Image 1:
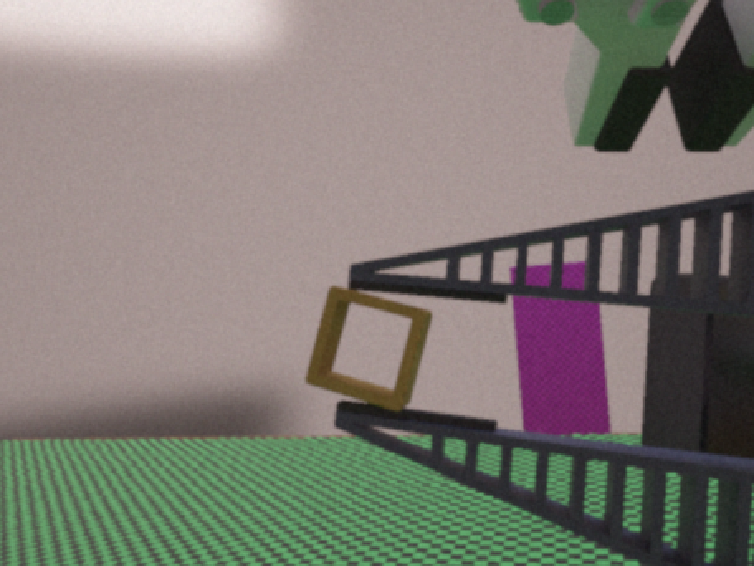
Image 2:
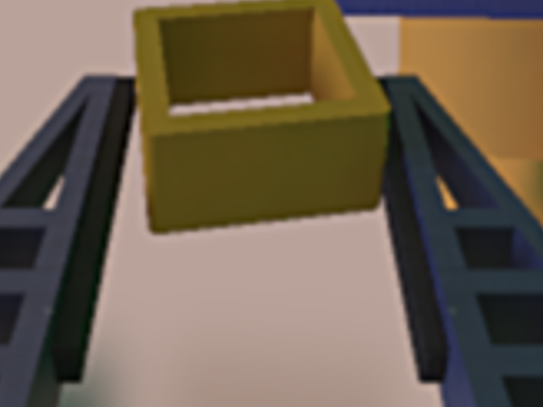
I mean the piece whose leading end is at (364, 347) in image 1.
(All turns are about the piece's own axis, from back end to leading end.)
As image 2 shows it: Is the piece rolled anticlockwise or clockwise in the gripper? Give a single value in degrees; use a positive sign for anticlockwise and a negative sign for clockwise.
+9
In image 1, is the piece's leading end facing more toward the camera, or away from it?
Toward
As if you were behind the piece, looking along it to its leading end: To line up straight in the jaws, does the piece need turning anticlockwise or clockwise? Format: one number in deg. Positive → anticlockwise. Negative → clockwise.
-9
